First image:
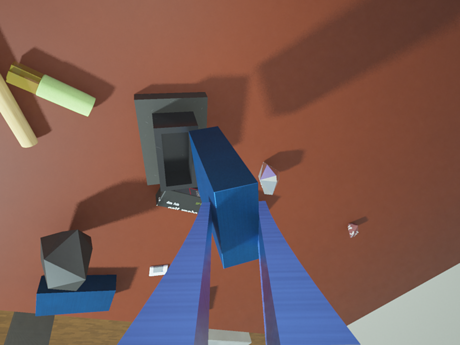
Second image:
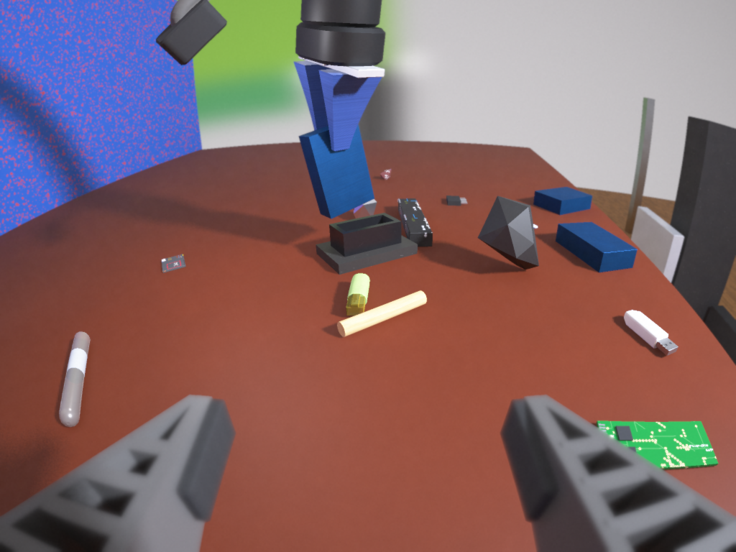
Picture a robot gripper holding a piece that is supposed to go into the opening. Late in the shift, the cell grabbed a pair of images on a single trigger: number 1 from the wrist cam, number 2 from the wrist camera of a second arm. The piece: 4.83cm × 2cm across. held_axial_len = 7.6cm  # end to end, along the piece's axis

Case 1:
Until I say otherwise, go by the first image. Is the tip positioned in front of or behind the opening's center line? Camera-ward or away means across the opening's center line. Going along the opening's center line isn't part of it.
in front
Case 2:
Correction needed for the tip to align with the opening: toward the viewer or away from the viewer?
away
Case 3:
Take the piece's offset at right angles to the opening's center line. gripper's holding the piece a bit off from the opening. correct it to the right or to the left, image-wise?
to the left
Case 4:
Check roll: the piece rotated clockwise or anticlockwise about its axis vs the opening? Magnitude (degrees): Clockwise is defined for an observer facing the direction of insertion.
anticlockwise, 6°
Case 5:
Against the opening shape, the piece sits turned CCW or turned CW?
CCW
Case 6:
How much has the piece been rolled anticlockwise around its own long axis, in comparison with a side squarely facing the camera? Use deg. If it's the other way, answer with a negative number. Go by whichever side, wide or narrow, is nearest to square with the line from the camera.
-15
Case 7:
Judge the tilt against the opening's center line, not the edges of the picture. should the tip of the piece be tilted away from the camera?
no
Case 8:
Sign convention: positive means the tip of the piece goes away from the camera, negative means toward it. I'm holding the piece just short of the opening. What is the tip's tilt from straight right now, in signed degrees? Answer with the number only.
11
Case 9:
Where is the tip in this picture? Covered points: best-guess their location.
(207, 160)
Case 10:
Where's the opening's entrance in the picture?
(178, 161)
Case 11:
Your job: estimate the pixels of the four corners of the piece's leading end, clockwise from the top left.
(188, 130), (217, 125), (223, 185), (198, 190)
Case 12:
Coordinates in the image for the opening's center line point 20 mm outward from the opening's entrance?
(181, 178)
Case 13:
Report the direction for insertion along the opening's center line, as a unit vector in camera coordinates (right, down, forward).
[-0.26, -0.64, 0.73]
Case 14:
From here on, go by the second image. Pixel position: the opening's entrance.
(365, 222)
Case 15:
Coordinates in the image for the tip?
(347, 206)
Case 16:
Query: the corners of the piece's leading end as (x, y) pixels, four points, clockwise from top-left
(320, 214), (362, 195), (374, 198), (331, 219)
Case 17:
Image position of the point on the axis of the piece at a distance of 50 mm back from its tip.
(334, 155)
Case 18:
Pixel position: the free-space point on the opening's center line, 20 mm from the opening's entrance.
(364, 201)
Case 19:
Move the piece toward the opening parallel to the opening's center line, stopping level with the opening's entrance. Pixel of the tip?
(348, 218)
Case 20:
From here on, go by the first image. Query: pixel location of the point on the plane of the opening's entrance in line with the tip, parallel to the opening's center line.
(204, 150)
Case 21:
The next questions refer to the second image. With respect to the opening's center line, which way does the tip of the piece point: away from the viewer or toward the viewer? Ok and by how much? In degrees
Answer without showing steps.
away, 5°
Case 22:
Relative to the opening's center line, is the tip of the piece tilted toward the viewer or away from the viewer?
away
